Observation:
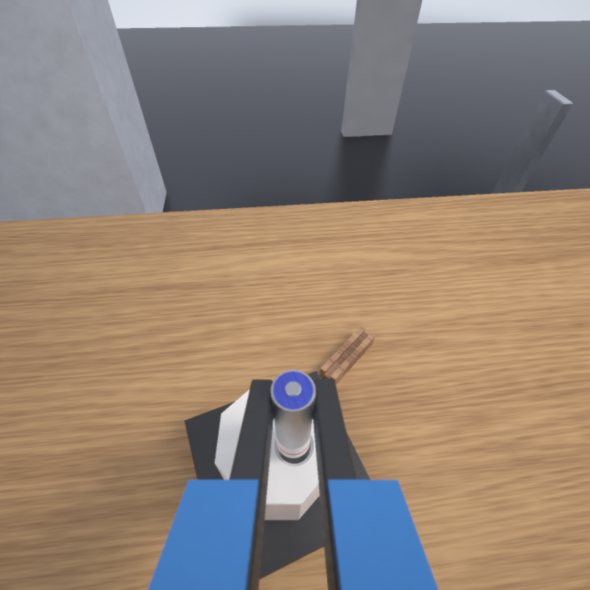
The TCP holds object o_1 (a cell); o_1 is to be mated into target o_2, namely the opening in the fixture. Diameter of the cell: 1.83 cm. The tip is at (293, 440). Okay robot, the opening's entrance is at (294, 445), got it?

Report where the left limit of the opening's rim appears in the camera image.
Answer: (277, 444)

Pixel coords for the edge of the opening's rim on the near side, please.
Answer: (293, 463)

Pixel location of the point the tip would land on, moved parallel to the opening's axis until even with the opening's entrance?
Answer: (293, 444)

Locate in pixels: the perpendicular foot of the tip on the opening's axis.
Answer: (294, 441)

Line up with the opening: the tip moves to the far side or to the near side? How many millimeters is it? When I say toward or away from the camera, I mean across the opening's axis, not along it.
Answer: near side, 1 mm

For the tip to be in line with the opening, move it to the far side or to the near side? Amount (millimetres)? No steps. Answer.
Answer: near side, 1 mm

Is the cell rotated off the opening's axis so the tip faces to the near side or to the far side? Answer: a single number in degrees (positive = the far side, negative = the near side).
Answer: 0
